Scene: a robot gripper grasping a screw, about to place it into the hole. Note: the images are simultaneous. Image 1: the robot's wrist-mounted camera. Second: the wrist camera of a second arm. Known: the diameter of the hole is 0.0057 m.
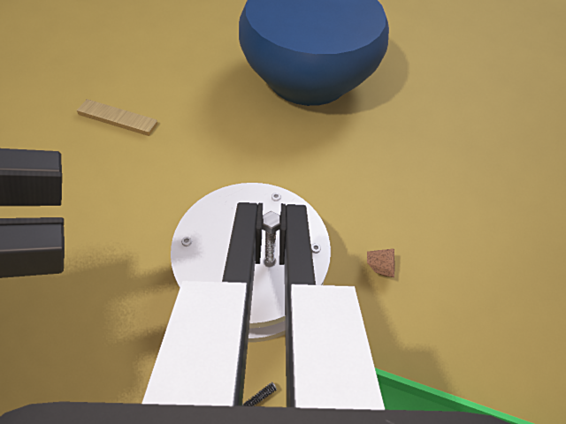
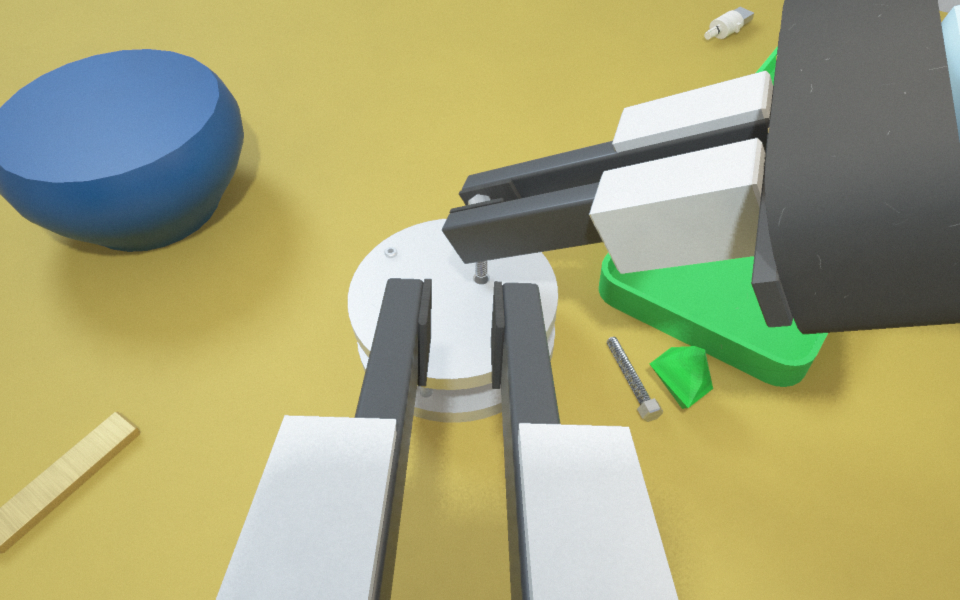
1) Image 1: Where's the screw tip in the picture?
[269, 258]
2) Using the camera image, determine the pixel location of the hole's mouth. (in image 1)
[269, 261]
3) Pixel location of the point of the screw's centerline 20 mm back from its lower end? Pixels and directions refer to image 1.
[270, 239]
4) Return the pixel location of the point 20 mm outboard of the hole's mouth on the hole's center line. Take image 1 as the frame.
[270, 241]
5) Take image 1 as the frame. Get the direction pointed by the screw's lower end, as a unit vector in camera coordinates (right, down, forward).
[-0.05, 0.53, 0.84]
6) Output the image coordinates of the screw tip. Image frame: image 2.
[481, 273]
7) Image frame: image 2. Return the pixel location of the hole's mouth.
[481, 278]
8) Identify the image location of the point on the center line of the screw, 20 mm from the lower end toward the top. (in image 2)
[481, 237]
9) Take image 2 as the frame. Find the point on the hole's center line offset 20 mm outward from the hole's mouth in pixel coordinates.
[480, 242]
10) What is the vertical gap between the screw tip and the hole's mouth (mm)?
3.0
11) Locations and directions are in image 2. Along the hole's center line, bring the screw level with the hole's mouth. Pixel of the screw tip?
[481, 278]
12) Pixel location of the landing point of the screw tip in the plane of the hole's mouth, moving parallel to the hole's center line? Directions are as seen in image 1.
[269, 261]
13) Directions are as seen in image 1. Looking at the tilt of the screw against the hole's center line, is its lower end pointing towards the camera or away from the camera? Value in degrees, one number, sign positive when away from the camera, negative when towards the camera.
1
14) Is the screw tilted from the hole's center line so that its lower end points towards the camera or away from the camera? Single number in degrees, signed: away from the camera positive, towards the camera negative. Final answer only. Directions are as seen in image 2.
0
